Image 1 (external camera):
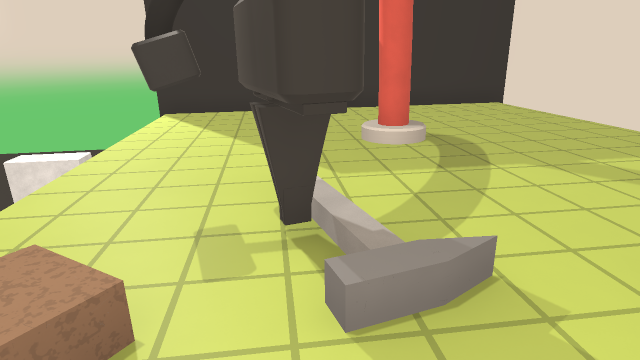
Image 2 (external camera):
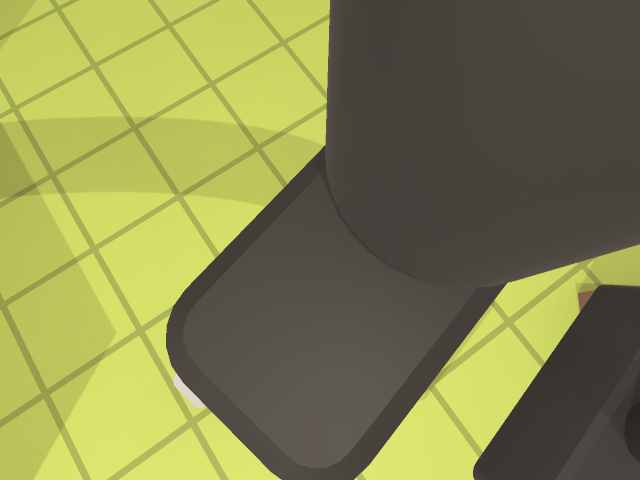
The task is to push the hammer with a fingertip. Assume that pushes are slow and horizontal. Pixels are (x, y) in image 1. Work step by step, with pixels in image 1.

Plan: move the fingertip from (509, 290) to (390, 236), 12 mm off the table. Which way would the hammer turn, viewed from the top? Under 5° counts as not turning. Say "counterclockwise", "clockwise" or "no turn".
Center of mass: (392, 265)
Looking along the push, its line passes 24 mm right of the center of mass.
Pushing on the right turns it counterclockwise.
Answer: counterclockwise
